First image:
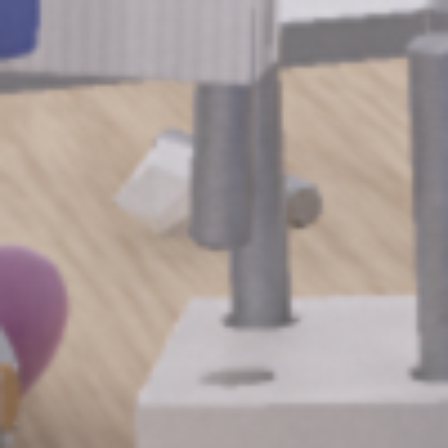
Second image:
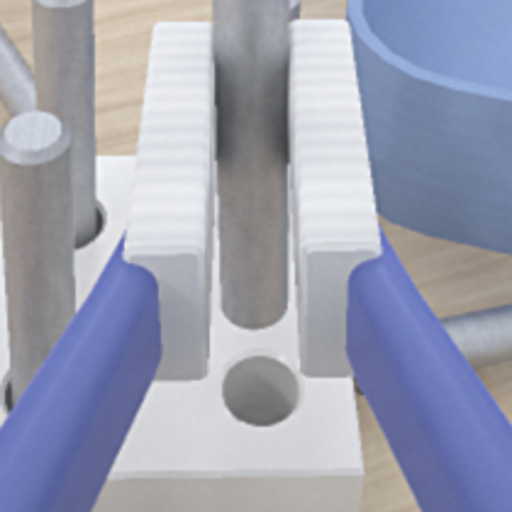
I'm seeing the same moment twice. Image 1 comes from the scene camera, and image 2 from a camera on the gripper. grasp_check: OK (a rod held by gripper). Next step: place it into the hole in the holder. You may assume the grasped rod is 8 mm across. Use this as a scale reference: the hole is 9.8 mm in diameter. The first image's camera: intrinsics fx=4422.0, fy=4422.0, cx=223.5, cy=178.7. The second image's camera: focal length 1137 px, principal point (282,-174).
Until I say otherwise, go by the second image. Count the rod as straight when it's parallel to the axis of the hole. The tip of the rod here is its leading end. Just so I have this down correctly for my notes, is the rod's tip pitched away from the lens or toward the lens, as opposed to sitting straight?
Toward
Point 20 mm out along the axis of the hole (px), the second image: (270,275)
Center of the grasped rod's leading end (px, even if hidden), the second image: (254,309)
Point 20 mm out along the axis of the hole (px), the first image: (229,218)
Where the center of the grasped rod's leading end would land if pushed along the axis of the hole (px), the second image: (247,397)
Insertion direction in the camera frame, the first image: [0.05, 0.97, 0.22]
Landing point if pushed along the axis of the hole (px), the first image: (226,370)
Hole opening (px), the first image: (236,374)
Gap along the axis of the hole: 16.1 mm
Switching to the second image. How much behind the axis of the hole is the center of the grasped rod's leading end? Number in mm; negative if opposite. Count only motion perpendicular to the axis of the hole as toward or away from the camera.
-1.7
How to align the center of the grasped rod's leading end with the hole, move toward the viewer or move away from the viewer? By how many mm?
1.7 mm away
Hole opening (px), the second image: (260,386)
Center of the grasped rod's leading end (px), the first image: (220,246)
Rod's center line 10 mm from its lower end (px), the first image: (223,166)
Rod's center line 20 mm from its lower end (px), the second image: (253,174)
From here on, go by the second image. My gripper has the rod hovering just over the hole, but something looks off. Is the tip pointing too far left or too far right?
Too far right.
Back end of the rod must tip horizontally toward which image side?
Right
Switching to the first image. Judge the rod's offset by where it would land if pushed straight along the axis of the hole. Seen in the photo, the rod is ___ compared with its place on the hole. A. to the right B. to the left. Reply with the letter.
B
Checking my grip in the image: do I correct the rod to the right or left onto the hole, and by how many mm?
Right, 1.2 mm
